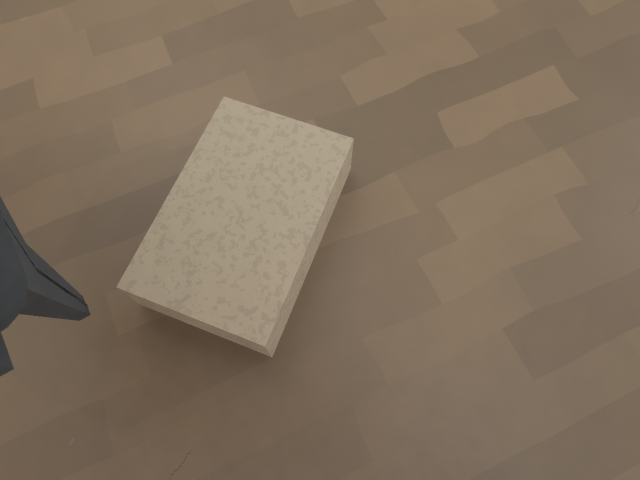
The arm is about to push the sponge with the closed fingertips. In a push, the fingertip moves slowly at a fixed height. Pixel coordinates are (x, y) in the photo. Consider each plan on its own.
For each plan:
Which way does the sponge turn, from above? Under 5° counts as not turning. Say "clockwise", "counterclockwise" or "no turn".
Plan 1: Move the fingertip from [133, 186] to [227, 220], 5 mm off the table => no turn
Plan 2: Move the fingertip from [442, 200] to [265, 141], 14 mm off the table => counterclockwise
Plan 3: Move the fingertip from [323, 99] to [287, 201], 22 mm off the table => clockwise
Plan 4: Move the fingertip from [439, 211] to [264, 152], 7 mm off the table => counterclockwise
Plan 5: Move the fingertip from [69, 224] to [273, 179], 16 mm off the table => clockwise
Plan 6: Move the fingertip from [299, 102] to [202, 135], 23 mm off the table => counterclockwise
